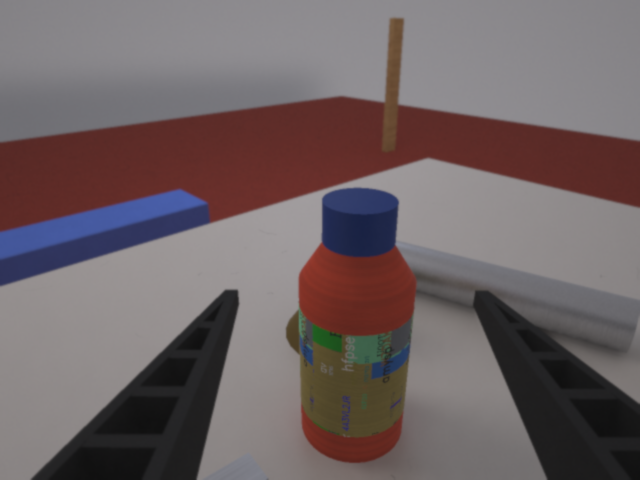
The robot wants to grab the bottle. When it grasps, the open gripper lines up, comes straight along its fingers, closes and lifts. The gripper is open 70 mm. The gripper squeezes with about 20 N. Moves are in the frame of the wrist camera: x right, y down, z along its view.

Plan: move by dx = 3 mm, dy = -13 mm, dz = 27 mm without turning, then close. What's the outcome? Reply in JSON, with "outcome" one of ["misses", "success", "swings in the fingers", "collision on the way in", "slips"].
{"outcome": "slips"}
